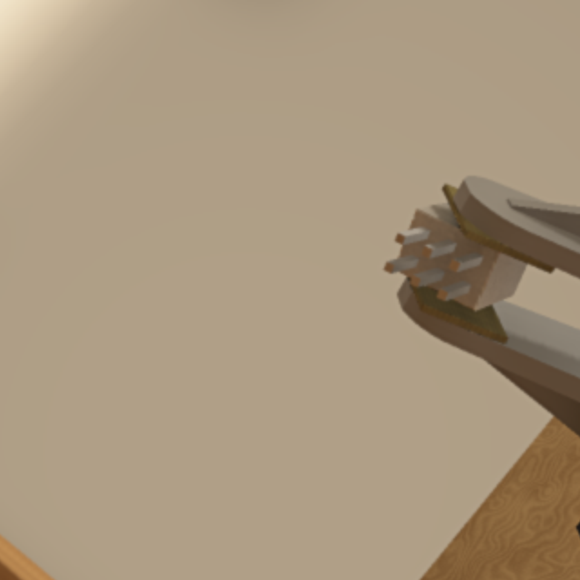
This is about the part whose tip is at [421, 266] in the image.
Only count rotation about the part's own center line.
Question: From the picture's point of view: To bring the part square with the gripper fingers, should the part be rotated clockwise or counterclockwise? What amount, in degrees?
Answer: clockwise, 9°
